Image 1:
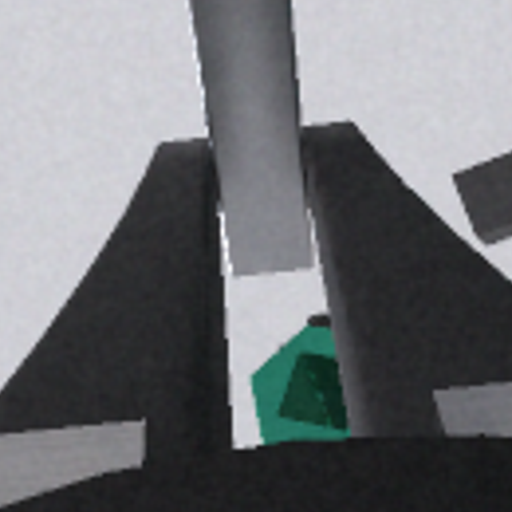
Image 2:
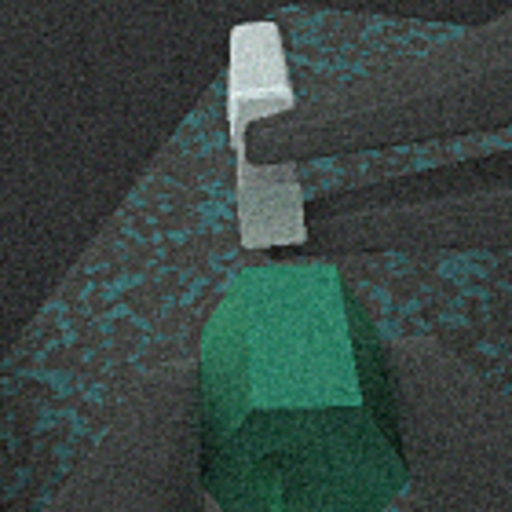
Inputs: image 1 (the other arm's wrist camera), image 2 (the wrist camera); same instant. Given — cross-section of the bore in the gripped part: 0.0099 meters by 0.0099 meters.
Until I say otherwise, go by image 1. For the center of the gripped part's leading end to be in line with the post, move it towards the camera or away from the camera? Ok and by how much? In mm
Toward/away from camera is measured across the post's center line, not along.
away, 0.8 mm
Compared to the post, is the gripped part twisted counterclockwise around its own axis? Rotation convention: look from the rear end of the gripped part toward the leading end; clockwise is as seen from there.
yes
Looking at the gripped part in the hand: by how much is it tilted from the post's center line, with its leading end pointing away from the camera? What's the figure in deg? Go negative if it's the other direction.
0
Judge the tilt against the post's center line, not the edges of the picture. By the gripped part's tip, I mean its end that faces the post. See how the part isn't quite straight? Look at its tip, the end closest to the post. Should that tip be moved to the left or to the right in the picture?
Right
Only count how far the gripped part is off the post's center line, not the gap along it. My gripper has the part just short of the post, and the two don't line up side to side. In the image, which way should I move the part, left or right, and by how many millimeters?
Left, 4.8 mm
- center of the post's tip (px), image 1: (268, 240)
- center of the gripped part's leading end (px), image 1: (323, 389)
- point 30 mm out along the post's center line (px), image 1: (286, 388)
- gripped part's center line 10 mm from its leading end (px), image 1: (340, 429)
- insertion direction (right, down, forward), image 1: [-0.13, -0.77, -0.62]
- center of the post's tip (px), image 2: (270, 215)
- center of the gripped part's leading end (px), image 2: (288, 329)
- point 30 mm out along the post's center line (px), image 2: (277, 295)
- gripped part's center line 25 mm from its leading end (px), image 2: (304, 471)
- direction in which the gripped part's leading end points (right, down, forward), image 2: [-0.01, -0.52, 0.85]
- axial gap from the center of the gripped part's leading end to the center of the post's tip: 29.7 mm
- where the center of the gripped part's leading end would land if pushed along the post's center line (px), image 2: (280, 245)
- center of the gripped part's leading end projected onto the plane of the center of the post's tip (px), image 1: (310, 241)
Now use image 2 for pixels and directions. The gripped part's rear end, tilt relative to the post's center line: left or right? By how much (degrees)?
0°
